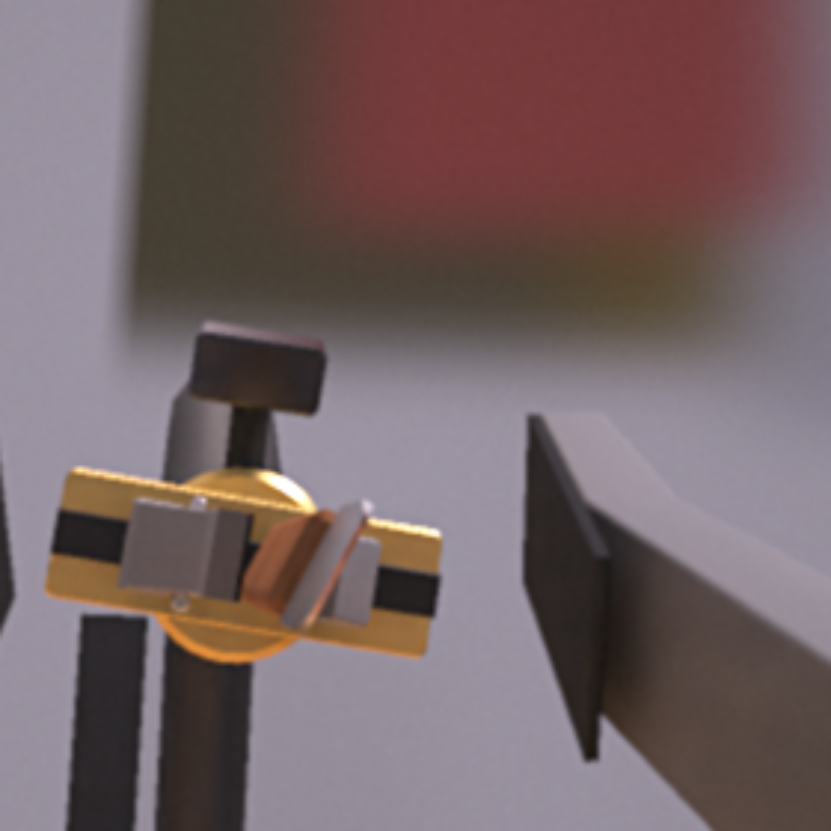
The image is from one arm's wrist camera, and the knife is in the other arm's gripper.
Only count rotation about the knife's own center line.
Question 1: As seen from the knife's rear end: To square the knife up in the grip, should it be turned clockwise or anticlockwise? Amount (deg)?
clockwise, 19 degrees
